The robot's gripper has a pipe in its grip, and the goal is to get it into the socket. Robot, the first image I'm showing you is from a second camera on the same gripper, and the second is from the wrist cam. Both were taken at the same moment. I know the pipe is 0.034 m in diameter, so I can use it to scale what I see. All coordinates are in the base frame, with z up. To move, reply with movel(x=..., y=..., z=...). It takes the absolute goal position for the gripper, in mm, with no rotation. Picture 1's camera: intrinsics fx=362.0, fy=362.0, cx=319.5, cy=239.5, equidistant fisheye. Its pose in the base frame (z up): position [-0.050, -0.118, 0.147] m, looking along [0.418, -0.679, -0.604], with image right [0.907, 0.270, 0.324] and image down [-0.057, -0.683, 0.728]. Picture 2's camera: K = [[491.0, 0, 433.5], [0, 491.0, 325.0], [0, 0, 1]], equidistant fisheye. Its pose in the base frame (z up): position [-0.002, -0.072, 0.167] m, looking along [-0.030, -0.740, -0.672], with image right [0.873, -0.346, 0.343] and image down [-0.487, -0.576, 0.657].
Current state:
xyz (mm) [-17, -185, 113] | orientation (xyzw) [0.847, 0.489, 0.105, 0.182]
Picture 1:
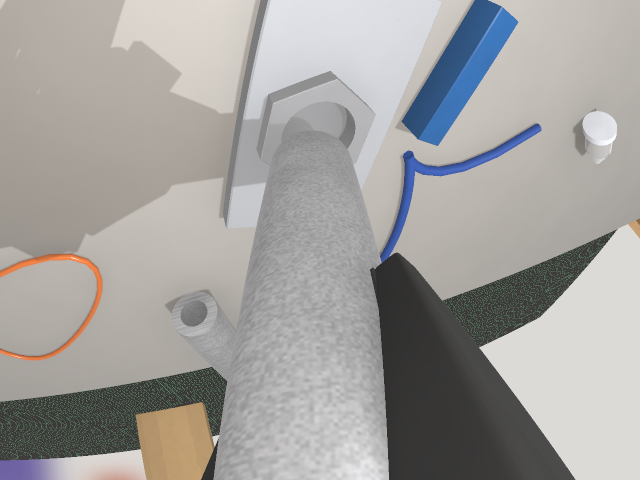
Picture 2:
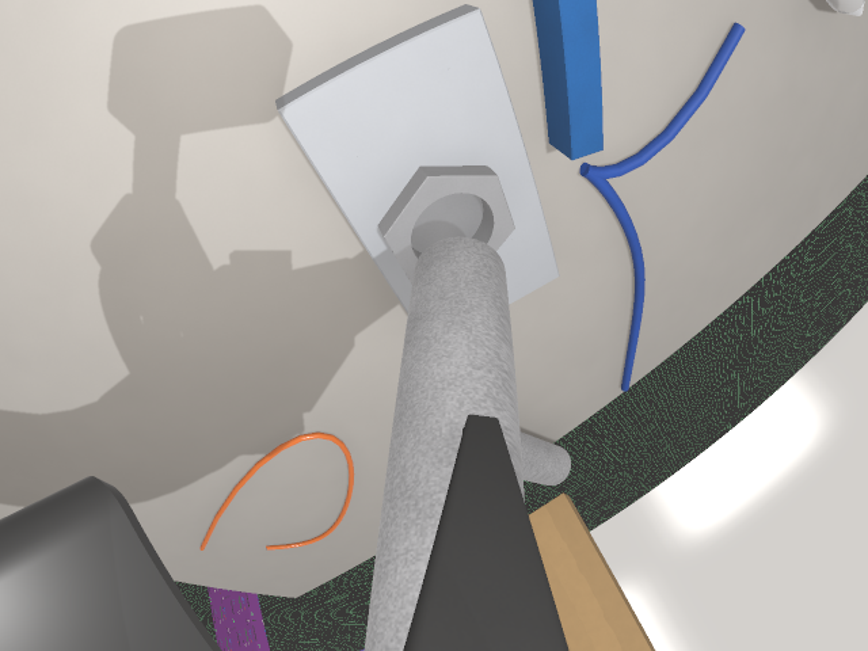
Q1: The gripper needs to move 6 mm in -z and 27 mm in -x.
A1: movel(x=-44, y=-185, z=107)
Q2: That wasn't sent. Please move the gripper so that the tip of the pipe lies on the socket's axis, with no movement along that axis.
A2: movel(x=-11, y=-177, z=113)
